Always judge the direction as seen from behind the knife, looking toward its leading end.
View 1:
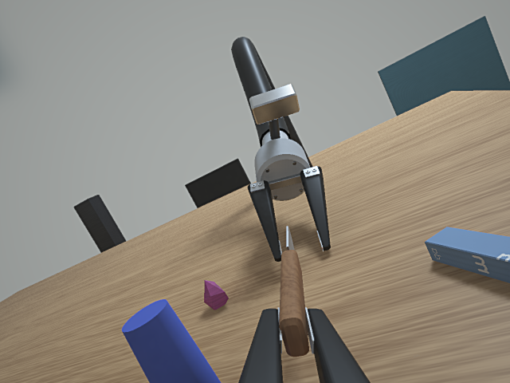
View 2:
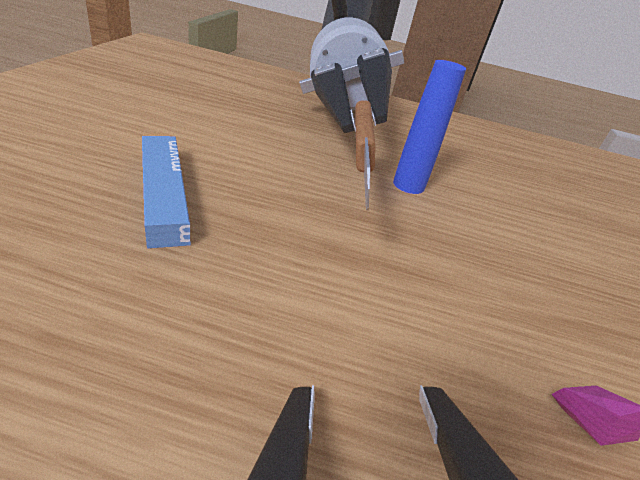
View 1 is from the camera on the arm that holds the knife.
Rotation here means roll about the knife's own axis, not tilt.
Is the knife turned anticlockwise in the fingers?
Yes

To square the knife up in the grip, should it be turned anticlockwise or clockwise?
Clockwise
